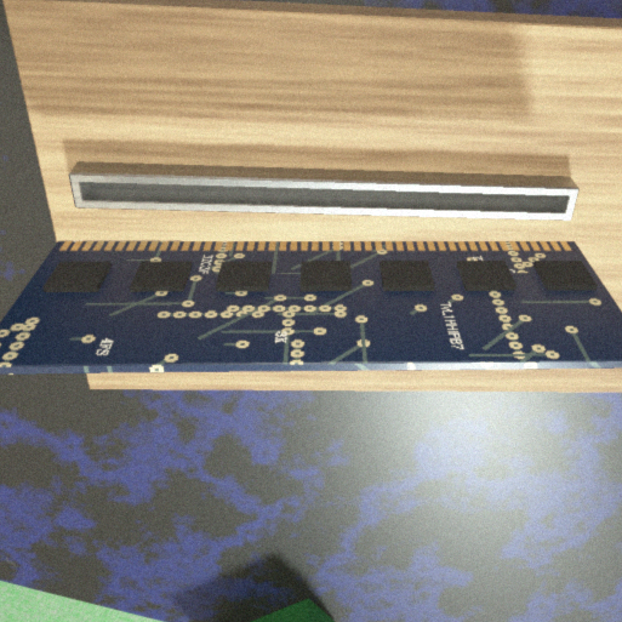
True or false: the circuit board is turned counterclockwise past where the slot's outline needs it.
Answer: True
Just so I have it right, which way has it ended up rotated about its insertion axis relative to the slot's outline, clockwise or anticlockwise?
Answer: Anticlockwise
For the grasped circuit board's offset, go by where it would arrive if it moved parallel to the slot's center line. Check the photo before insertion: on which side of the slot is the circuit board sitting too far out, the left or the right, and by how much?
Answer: The left, 2.1 mm
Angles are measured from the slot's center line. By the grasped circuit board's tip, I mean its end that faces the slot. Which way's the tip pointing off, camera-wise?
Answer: Away from the camera.
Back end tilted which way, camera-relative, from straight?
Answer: Toward the camera.
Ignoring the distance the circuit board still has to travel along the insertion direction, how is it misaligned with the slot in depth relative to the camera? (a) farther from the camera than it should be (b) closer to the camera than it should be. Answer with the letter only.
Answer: a
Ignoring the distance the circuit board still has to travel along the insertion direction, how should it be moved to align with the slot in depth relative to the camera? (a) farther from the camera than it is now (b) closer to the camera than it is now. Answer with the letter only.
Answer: b
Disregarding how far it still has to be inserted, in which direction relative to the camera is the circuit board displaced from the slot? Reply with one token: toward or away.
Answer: away
